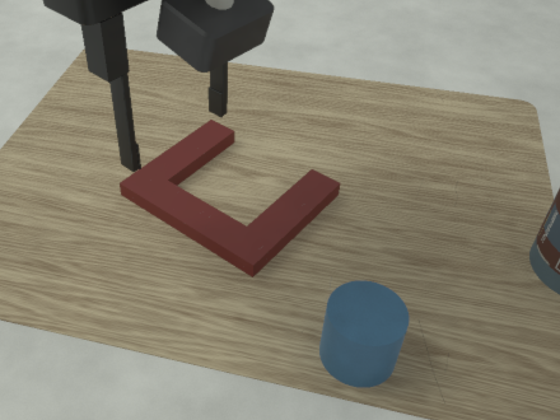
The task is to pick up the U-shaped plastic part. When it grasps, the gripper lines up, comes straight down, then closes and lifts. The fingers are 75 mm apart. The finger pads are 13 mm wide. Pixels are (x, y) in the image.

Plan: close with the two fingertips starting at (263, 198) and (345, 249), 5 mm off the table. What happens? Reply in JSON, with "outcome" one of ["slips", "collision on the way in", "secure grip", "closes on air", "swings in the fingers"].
{"outcome": "secure grip"}
